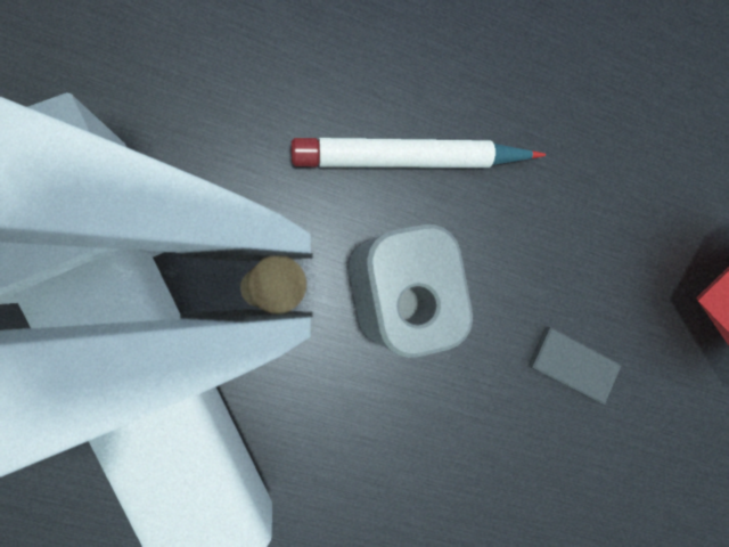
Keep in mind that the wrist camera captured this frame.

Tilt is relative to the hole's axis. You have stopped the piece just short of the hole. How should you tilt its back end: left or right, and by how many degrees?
Left, 6.2°

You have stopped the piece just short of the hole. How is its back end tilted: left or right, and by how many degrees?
Right, 6.2°

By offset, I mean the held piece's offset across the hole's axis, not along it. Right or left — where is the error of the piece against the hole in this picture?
Left

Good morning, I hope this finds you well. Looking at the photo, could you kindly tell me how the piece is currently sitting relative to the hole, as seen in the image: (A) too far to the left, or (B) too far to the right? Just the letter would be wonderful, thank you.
A

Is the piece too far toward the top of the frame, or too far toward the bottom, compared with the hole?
Too far toward the top

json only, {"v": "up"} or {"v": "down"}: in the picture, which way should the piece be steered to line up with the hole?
{"v": "down"}

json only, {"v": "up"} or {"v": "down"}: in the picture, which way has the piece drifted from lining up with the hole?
{"v": "up"}
